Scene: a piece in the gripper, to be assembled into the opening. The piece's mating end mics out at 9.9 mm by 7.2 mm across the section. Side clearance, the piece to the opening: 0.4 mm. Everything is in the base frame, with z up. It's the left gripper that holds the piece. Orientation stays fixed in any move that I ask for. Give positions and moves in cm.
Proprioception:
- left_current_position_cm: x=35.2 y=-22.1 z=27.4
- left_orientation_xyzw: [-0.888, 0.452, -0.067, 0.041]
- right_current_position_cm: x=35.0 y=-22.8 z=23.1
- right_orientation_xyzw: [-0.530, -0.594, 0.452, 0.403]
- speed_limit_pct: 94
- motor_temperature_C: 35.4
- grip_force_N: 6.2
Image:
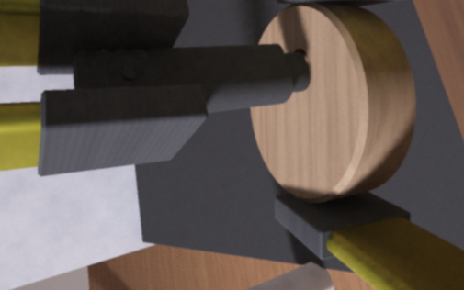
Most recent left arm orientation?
[-0.888, 0.452, -0.067, 0.041]
